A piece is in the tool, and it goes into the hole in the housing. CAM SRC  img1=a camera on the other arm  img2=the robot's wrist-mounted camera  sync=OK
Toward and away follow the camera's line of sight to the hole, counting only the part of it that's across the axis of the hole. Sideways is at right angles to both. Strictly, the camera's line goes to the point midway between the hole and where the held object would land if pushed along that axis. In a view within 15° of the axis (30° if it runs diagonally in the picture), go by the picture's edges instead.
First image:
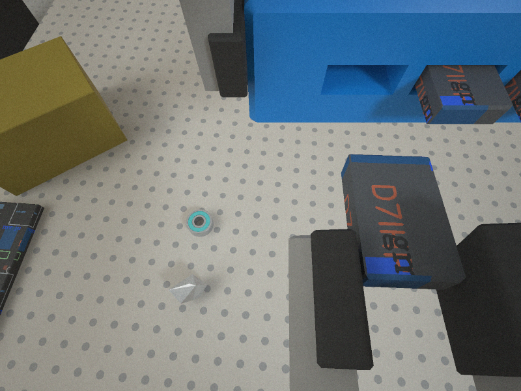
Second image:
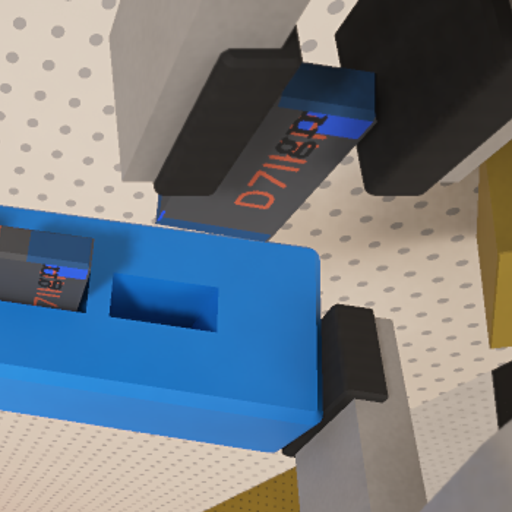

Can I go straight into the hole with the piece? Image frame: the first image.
No. Swing the piece's rear end 5° to the far side, pivoting on its tip. Then guide it straight in.
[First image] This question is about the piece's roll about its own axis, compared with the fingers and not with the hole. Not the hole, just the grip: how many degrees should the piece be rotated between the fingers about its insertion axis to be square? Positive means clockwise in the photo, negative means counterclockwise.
-11°
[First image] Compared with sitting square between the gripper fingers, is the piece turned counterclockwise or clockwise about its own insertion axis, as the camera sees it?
Clockwise
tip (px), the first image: (382, 162)
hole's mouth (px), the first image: (362, 80)
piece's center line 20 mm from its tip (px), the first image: (402, 258)
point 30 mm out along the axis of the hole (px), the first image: (384, 194)
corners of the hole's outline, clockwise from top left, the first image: (327, 65), (408, 65), (392, 94), (320, 94)
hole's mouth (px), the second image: (164, 302)
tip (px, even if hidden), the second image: (210, 216)
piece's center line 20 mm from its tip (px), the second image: (284, 112)
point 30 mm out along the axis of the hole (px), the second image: (234, 179)
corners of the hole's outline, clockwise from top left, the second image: (113, 272), (218, 287), (216, 332), (108, 316)
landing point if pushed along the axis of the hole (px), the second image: (160, 304)
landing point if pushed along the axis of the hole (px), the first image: (365, 78)
